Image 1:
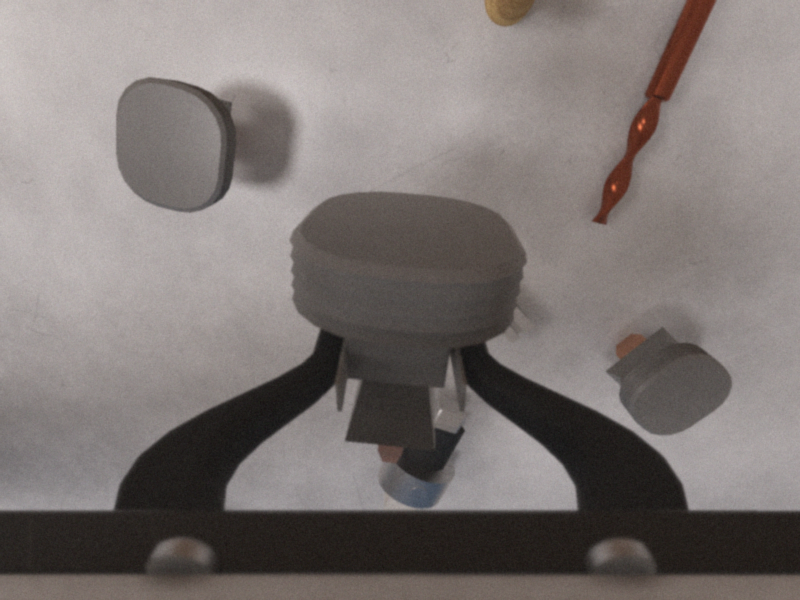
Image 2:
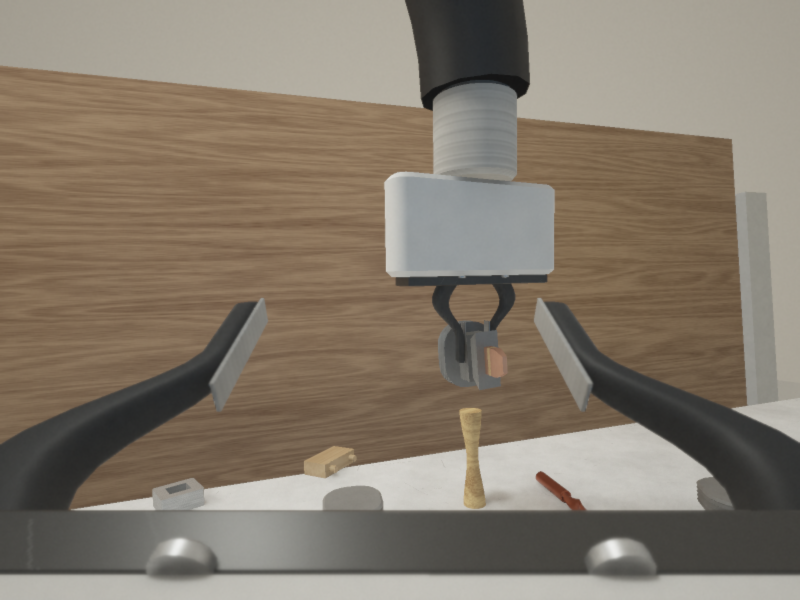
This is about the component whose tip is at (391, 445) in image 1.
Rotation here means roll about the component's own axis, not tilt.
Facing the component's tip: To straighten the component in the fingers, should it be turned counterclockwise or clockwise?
clockwise
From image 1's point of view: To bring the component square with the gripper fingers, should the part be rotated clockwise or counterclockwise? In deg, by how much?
3.5° counterclockwise
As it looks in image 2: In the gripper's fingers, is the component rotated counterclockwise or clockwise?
counterclockwise
